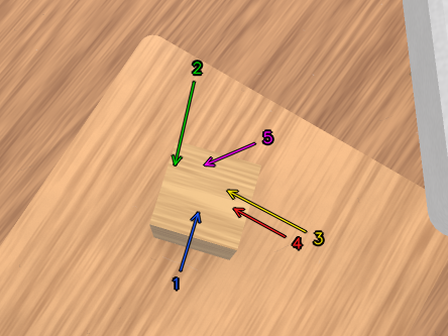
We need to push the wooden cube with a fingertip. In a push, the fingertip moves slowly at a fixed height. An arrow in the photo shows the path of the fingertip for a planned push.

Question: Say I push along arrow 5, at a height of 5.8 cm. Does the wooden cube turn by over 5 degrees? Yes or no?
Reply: Yes
